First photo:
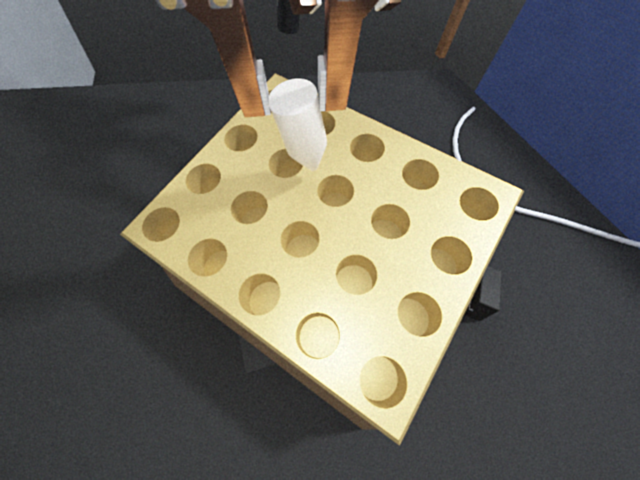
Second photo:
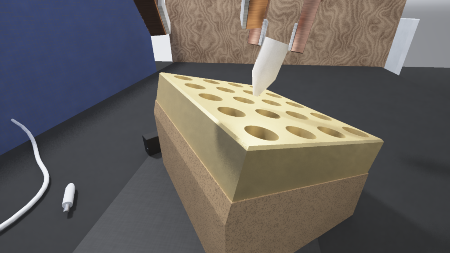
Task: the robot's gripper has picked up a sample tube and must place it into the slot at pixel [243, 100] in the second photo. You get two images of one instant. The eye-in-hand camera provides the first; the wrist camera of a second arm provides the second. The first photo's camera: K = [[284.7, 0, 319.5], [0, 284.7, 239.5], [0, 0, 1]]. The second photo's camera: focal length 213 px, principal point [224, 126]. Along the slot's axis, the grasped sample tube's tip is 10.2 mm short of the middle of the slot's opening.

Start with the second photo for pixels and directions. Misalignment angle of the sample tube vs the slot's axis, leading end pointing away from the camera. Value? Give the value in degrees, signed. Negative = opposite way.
4

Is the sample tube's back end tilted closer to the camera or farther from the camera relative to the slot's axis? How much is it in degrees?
Closer, 4°

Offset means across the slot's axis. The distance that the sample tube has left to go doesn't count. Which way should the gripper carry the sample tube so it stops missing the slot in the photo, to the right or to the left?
It should carry it to the left.

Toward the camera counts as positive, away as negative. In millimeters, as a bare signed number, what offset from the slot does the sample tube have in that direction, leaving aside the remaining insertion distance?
14.1

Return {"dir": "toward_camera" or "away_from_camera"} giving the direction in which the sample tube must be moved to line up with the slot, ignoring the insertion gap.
{"dir": "away_from_camera"}

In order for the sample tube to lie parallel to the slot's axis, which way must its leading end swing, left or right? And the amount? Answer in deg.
Right, 6°
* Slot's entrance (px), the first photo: [335, 190]
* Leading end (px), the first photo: [313, 167]
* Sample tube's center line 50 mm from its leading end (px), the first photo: [292, 98]
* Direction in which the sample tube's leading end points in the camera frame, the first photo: [0.16, 0.39, 0.91]
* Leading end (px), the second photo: [255, 95]
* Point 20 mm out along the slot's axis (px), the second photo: [248, 81]
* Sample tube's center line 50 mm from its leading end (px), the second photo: [277, 42]
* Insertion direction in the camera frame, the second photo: [-0.22, 0.91, 0.34]
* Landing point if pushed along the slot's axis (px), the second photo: [252, 105]
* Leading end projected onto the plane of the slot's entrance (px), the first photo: [314, 176]
